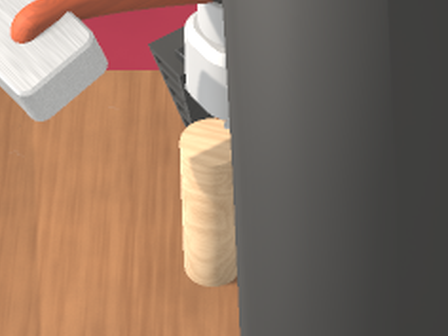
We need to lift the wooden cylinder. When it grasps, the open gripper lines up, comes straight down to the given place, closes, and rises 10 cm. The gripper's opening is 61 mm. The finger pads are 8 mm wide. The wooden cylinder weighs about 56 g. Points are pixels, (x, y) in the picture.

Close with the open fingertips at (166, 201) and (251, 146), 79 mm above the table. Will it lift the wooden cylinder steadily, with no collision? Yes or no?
Yes
